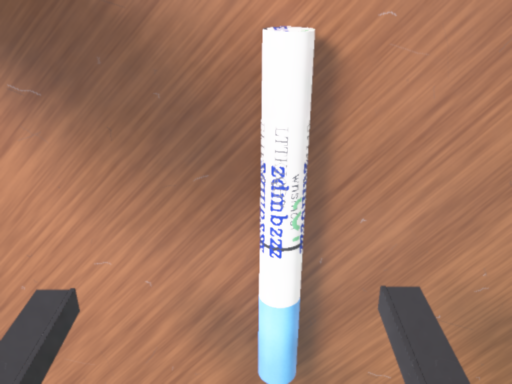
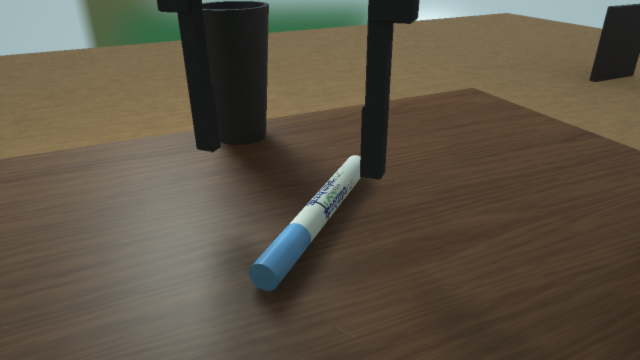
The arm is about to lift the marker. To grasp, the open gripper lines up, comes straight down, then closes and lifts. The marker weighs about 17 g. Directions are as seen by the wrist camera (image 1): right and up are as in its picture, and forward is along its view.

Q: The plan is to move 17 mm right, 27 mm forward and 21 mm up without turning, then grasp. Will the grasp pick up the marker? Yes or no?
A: Yes

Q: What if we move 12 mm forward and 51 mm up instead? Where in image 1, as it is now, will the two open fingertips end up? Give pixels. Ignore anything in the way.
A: (91, 139) and (369, 136)

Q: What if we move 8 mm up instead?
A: (78, 275) and (378, 272)
